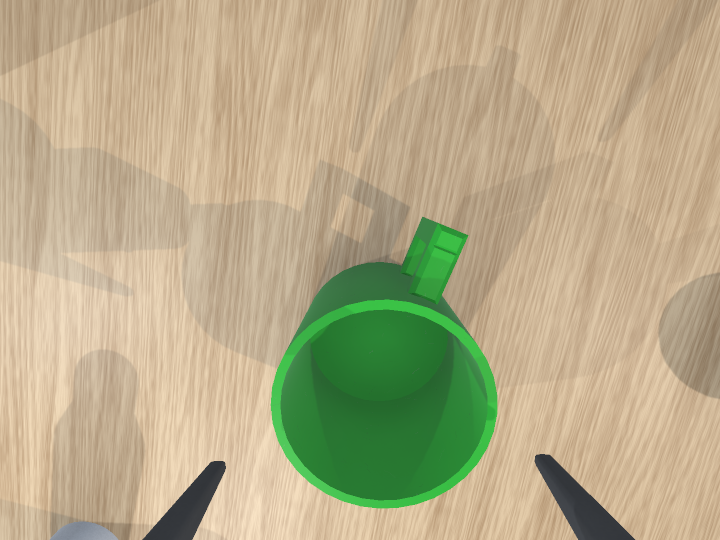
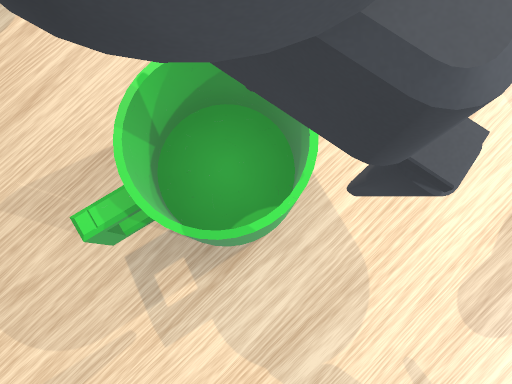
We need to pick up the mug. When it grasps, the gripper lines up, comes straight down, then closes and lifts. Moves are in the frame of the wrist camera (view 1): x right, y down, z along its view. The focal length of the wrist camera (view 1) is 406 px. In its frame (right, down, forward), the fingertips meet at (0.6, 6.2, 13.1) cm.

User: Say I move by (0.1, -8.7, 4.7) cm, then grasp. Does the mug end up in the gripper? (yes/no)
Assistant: no

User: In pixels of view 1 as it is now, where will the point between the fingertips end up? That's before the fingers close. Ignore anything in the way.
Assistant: (376, 213)
